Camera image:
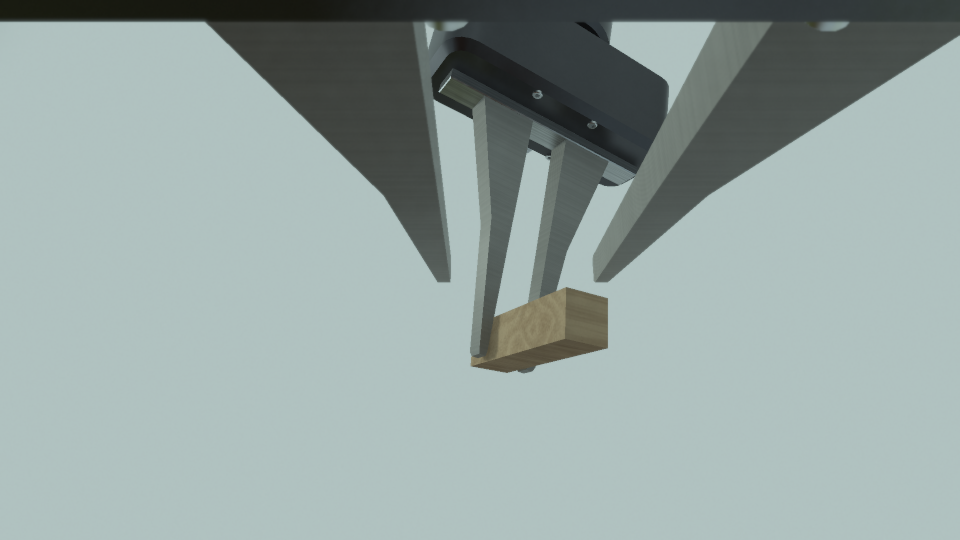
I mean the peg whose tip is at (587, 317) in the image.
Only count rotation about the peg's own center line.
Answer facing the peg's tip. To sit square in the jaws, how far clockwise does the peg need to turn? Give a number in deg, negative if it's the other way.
7
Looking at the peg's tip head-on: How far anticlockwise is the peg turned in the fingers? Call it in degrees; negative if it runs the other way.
7
